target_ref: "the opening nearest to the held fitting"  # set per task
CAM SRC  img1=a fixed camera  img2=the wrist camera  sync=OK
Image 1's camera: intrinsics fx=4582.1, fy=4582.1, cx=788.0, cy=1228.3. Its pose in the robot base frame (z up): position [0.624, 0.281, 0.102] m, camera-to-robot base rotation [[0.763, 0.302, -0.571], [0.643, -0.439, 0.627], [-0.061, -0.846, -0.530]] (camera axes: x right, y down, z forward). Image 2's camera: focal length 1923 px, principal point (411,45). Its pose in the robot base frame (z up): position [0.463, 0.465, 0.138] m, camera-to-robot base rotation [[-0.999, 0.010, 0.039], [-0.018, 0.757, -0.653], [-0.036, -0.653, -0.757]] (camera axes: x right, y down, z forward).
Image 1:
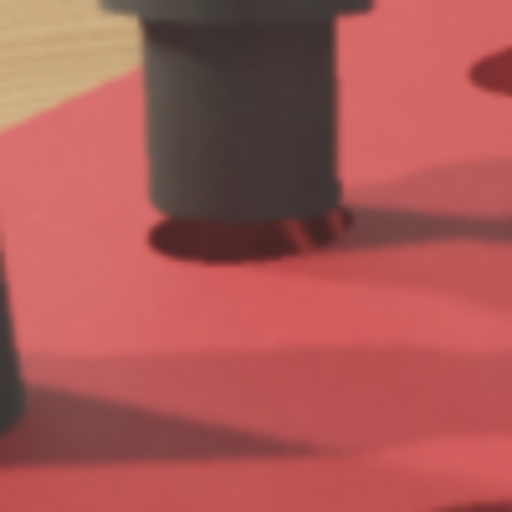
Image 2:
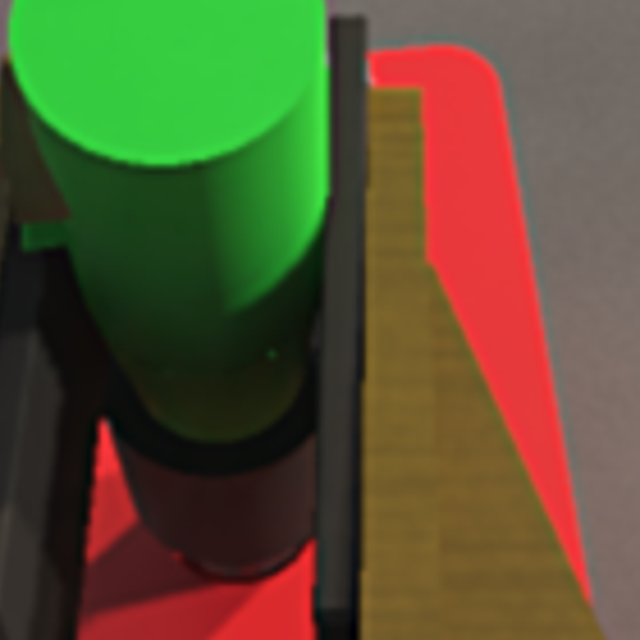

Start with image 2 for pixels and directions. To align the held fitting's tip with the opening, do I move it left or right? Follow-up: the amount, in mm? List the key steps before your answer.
Tip at (242,505), opening at (242,513)
Gap along the axis ≈ 0.9 mm
Pushed straight in, it lands at (243,513)
Its miss has a component of 1.5 px right
Scale that way ≈ 16.94 px/mm
Offset = 1.5 / 16.94 = 0.1 mm
So: Left, 0.1 mm
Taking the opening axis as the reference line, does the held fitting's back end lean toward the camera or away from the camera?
Toward
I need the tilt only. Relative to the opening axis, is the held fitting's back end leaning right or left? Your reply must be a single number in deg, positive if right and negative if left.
1
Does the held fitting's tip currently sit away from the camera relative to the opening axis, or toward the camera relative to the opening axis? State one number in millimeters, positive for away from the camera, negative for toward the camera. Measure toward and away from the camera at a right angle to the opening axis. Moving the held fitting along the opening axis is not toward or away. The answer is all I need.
0.0
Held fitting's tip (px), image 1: (244,208)
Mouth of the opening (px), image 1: (249,228)
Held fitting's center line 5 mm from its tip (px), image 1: (241,91)
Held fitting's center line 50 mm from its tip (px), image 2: (182,116)
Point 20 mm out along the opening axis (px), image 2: (202,332)
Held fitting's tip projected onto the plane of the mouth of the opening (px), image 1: (247,228)
